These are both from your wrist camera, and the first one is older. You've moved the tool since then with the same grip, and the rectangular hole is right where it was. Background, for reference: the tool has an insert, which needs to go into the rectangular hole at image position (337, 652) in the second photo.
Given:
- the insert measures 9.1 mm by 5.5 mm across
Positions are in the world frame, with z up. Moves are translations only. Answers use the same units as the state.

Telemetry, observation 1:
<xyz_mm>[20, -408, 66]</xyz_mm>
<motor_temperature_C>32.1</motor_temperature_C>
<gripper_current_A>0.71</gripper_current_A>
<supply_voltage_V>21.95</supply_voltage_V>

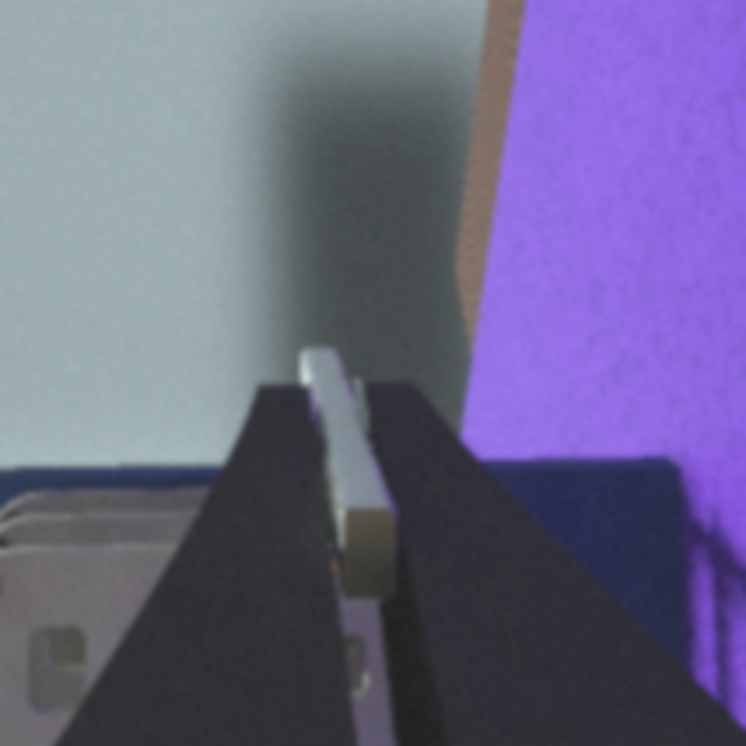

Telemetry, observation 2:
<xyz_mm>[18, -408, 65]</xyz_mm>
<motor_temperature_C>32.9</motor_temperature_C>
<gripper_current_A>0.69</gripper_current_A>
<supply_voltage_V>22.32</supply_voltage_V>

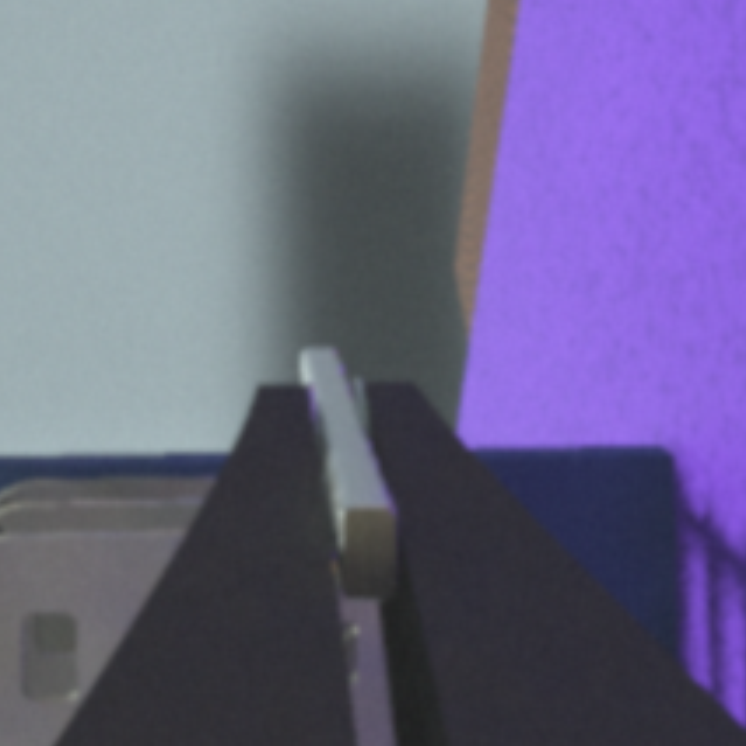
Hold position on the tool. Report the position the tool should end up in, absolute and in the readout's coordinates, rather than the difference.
[18, -408, 65]

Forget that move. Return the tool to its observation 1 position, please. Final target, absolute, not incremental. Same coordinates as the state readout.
[20, -408, 66]
